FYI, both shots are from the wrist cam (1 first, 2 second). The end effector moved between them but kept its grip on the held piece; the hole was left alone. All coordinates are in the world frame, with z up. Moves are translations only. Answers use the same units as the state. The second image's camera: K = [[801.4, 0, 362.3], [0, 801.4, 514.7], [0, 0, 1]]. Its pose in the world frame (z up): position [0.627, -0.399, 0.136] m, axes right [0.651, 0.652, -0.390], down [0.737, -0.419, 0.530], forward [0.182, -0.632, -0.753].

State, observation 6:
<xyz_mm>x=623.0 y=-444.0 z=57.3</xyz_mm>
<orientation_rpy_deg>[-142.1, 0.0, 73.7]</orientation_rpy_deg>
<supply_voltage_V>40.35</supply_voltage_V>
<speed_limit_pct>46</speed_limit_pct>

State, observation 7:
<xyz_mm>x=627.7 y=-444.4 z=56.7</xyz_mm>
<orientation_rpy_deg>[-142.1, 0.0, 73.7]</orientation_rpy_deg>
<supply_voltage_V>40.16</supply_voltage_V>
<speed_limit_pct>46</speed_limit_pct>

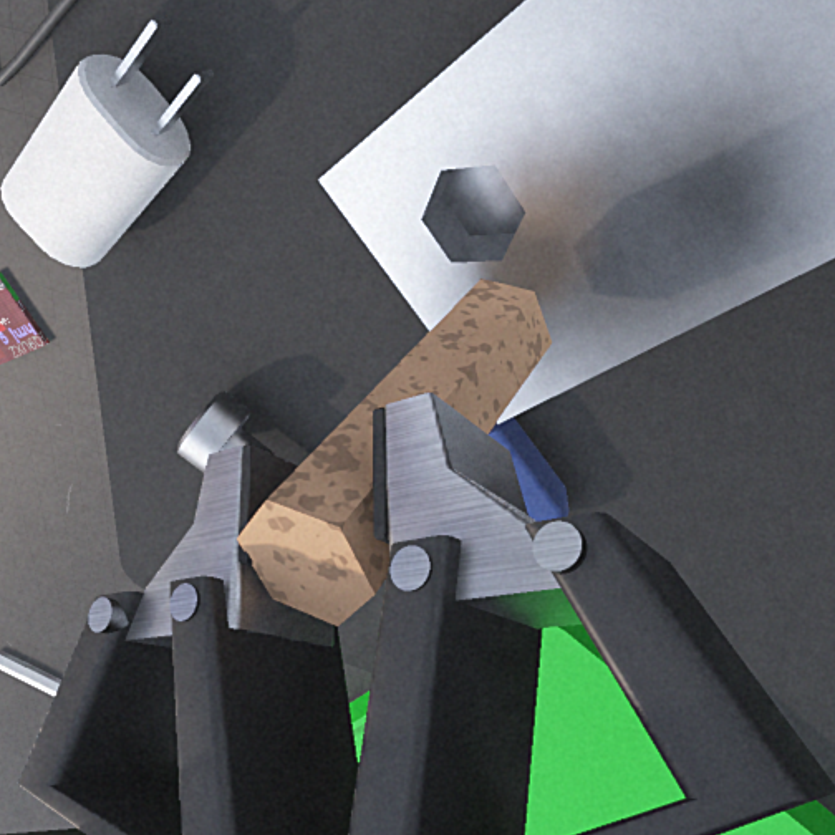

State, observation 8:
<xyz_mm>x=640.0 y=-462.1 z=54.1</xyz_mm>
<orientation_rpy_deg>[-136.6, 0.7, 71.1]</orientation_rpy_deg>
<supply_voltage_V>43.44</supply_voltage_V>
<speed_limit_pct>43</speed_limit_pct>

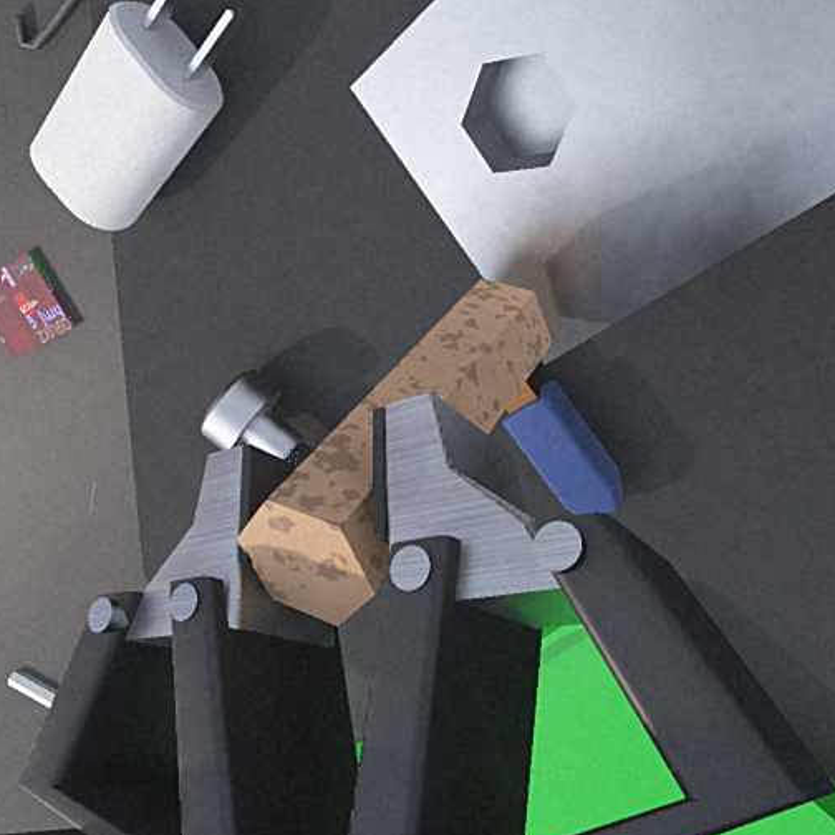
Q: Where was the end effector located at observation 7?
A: x=627.7 y=-444.4 z=56.7

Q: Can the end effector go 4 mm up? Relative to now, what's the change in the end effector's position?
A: x=0.0 y=0.0 z=4.0
